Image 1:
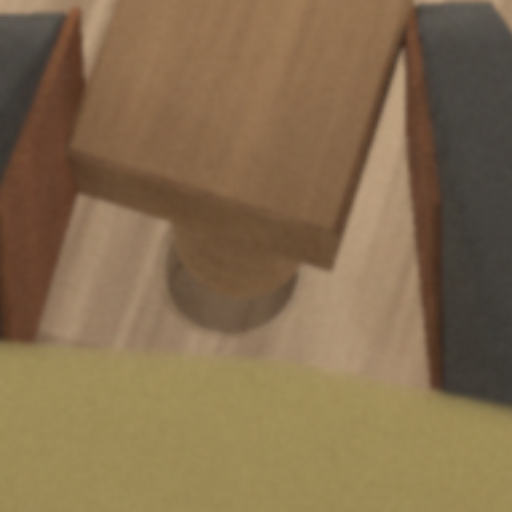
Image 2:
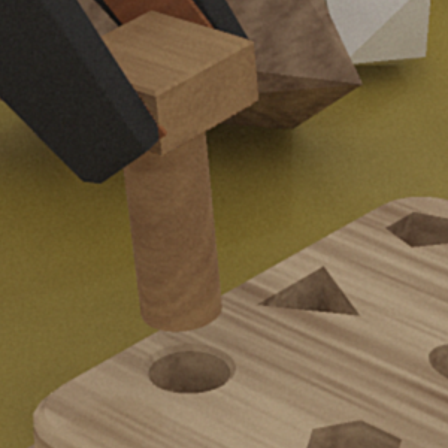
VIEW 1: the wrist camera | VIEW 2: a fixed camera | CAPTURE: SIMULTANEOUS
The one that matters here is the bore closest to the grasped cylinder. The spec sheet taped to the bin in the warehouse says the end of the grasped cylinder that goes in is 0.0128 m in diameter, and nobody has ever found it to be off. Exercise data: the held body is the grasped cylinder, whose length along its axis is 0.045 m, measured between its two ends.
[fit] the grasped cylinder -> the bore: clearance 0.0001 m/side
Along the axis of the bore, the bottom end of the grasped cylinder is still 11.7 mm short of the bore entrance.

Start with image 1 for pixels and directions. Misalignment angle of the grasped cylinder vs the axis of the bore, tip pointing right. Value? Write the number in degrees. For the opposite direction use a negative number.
-2
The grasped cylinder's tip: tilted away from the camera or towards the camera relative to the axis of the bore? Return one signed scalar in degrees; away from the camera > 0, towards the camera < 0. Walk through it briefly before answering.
Tip at [242, 229]
30 mm back along its center line: [242, 128]
If it were straight, that would be at [222, 107]
The difference has a component of 23.0 px towards the camera
At about 11.66 px/mm, that's 23.0 / 11.66 = 2.0 mm
Its upper end leans asin(2.0 / 30) = 4° that way, so its tip points away from the camera
=> 4
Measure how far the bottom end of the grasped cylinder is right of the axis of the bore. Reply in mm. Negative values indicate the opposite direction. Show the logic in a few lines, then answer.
Tip at [242, 229], bore at [231, 265]
Gap along the axis ≈ 11.7 mm
Pushed straight in, it lands at [249, 268]
Its miss has a component of 16.9 px right
Scale that way ≈ 10.29 px/mm
Offset = 16.9 / 10.29 = 1.6 mm
=> 1.6
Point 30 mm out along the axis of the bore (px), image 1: [210, 156]
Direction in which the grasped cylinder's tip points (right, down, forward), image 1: [-0.01, 0.37, 0.93]
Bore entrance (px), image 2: [189, 368]
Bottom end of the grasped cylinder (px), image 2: [181, 309]
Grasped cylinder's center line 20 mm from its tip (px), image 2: [169, 198]
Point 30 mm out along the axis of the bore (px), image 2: [186, 202]
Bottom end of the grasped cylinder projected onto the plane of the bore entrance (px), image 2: [182, 373]
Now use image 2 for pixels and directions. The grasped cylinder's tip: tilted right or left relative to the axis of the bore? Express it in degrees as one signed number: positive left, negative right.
-4
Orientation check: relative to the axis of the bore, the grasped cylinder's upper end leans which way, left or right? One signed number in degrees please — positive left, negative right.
4
